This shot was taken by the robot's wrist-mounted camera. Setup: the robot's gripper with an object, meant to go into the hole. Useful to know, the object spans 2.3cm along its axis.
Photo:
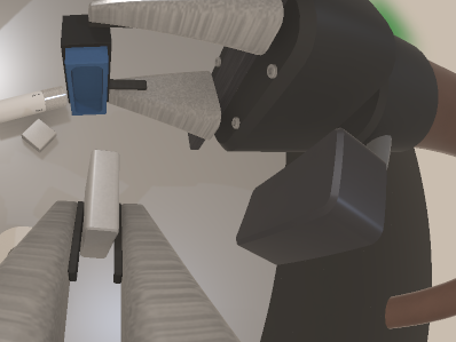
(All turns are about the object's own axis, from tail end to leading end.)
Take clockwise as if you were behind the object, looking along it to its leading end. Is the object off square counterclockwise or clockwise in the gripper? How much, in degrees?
6.9 deg clockwise

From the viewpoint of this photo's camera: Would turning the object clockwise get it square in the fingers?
no
